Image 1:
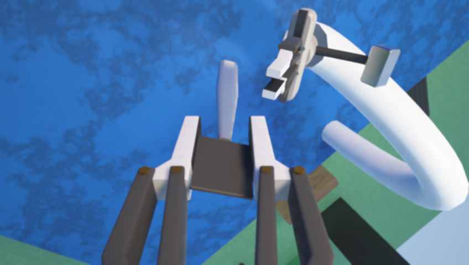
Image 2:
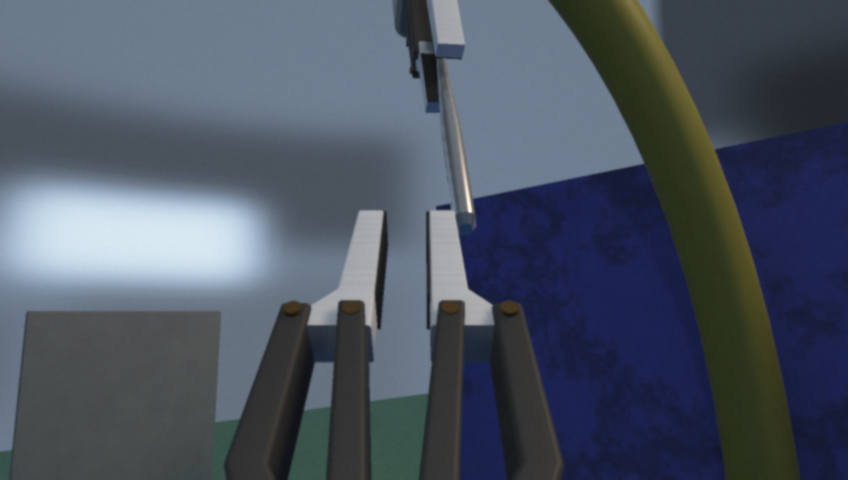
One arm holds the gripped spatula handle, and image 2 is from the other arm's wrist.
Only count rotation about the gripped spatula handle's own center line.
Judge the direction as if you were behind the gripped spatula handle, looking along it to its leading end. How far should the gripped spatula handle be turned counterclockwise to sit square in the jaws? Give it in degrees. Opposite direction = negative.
14
